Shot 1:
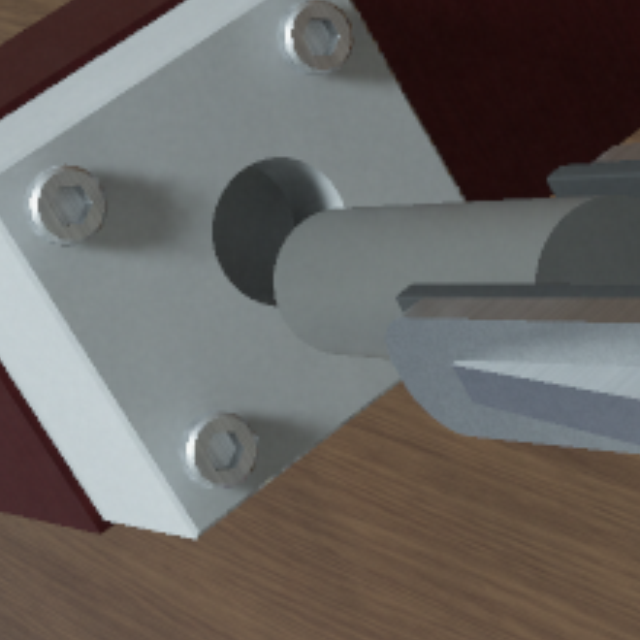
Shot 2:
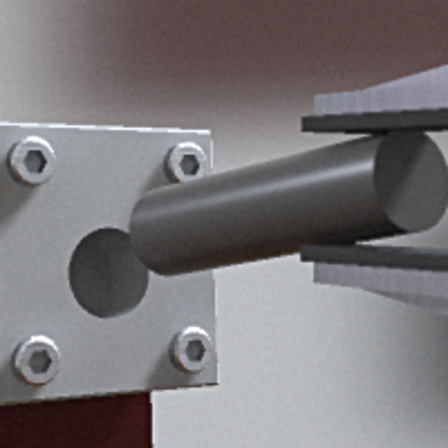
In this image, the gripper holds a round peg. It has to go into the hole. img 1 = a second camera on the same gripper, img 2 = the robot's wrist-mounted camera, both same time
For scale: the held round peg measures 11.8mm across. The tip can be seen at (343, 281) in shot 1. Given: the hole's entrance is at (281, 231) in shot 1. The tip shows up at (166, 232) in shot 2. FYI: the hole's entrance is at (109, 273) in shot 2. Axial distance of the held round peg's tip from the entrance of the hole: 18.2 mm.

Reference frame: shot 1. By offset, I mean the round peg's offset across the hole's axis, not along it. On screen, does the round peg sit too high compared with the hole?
No
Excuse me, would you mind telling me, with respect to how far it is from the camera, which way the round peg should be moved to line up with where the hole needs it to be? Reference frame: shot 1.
Farther from the camera
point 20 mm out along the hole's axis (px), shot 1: (389, 229)
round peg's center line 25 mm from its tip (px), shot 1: (473, 283)
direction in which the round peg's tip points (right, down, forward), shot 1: [-0.48, 0.00, 0.88]
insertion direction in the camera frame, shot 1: [-0.56, 0.00, 0.83]
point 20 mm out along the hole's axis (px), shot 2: (186, 269)
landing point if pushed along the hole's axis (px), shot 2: (97, 238)
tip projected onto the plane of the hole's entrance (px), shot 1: (247, 280)
